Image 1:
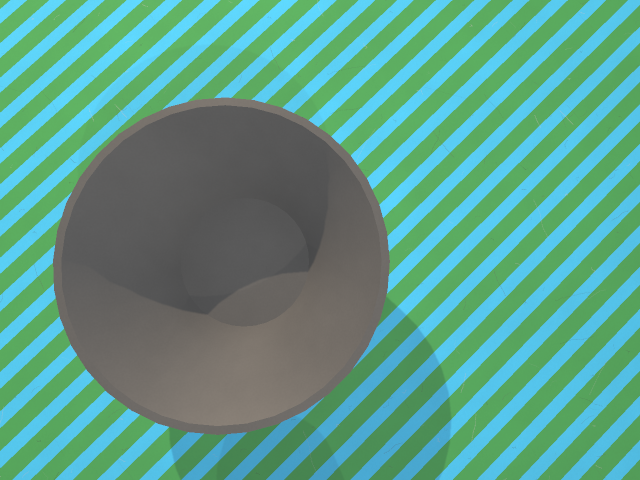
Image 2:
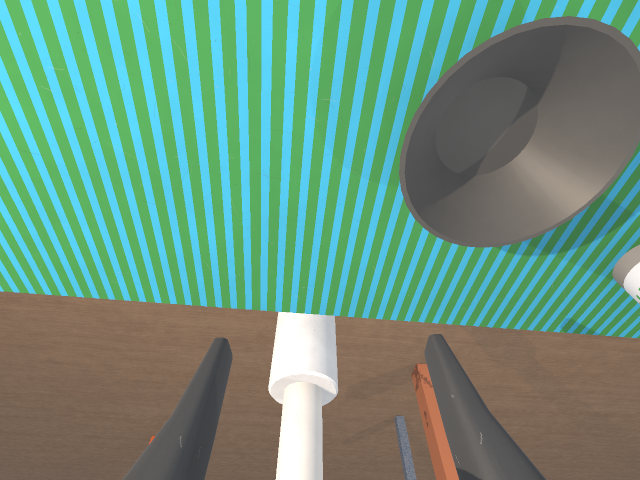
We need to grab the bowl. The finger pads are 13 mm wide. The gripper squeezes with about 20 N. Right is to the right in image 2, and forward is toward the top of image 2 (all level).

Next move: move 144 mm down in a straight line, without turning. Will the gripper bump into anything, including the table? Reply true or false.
false
